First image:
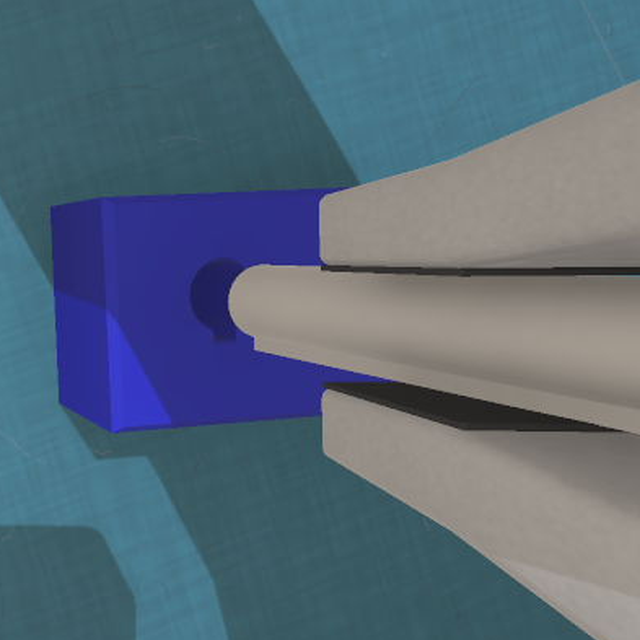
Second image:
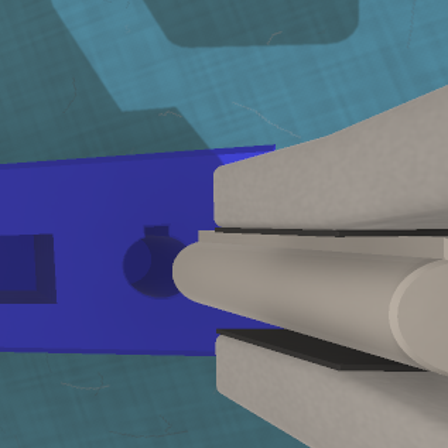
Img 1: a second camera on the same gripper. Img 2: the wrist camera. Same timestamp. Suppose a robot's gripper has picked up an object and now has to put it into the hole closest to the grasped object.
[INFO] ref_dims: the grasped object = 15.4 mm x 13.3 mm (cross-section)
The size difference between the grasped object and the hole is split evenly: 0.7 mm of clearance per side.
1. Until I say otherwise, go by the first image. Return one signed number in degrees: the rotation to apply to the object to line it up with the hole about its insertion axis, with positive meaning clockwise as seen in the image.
-2

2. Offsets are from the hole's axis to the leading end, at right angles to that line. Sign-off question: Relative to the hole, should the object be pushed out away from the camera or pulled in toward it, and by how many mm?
Out away from the camera, 4 mm
